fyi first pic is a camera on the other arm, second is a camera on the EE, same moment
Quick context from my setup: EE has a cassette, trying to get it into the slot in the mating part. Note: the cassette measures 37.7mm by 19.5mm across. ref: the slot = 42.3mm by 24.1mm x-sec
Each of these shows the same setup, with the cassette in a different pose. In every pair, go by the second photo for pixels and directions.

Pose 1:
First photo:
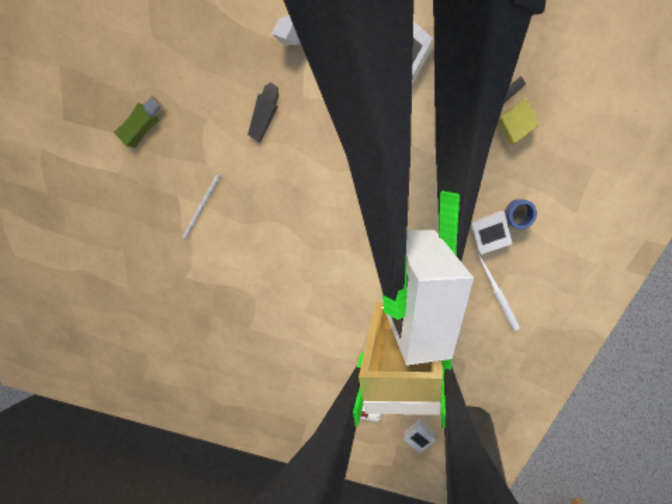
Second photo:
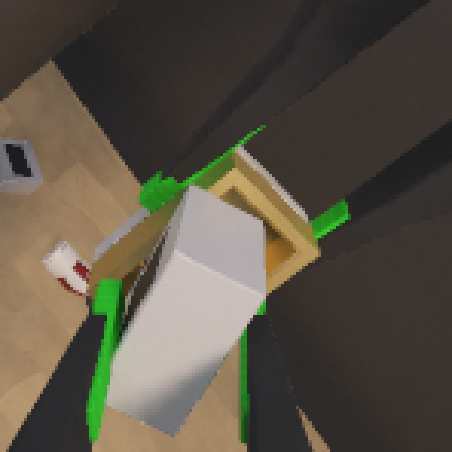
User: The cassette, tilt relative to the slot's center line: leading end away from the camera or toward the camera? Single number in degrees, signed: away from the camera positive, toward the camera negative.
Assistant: 6
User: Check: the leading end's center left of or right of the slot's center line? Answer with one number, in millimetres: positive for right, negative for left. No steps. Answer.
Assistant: -2.9
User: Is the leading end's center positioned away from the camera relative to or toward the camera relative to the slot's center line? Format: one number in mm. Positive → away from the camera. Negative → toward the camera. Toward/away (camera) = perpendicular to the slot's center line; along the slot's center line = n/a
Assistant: -4.0
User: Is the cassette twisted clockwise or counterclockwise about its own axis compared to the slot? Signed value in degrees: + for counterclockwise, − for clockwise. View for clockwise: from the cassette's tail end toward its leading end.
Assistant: 20

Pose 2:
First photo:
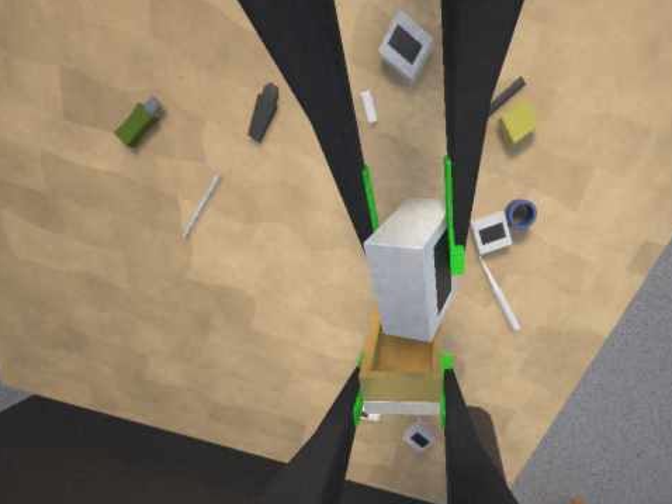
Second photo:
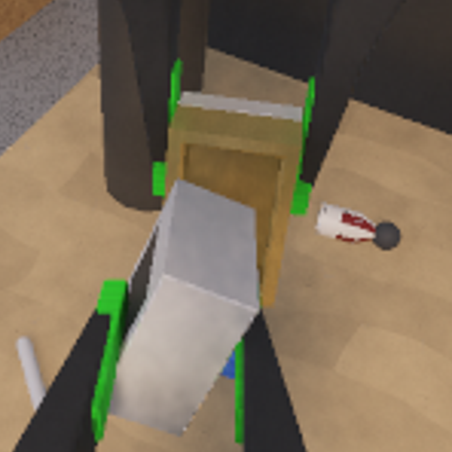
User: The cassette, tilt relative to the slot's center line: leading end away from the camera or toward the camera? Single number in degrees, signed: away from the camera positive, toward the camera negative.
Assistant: 3
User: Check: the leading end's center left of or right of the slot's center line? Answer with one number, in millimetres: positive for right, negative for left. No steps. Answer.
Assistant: -8.2
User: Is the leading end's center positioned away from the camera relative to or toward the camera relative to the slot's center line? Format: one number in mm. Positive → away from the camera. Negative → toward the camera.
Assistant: 2.0
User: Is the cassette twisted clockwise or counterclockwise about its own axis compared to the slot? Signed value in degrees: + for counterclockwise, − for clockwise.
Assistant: -19

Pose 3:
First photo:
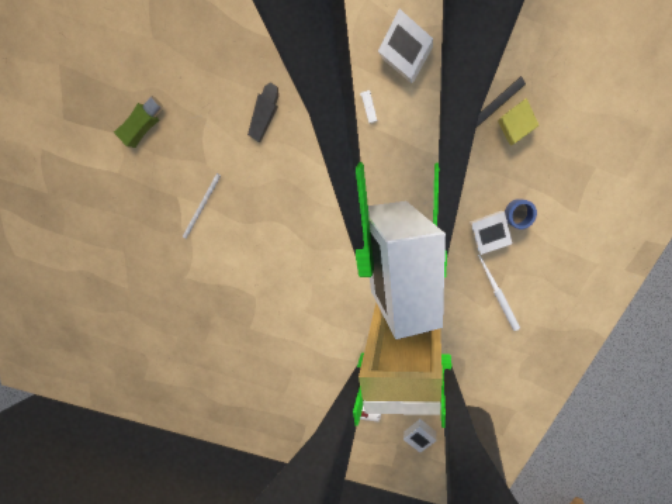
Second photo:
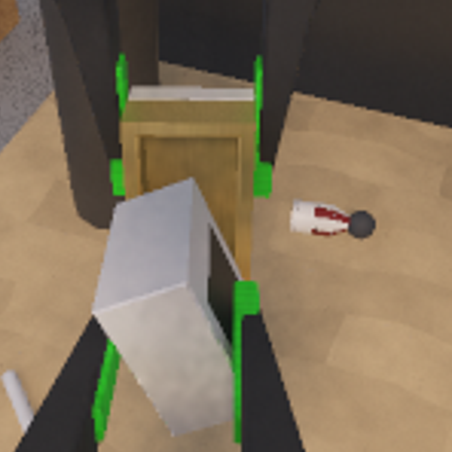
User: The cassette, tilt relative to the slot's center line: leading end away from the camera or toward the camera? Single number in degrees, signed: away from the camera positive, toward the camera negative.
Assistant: -2
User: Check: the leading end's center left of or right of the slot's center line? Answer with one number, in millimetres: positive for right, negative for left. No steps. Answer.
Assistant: 0.3
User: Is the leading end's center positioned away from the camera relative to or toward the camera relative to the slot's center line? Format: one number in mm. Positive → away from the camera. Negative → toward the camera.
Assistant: 3.4
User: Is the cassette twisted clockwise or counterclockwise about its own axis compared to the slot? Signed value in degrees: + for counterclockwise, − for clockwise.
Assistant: 22

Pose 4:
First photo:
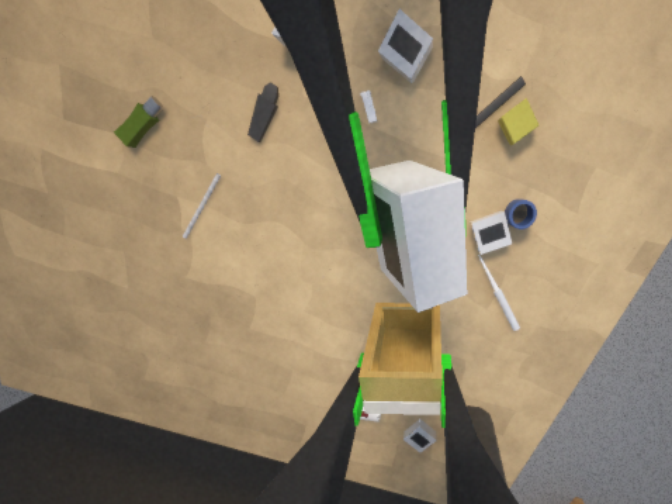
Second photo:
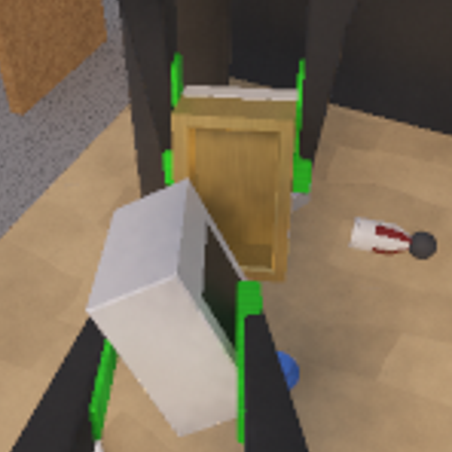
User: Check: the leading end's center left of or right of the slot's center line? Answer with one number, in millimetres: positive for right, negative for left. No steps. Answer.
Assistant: -6.9
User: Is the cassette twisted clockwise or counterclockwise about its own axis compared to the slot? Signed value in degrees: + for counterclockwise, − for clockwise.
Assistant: 27
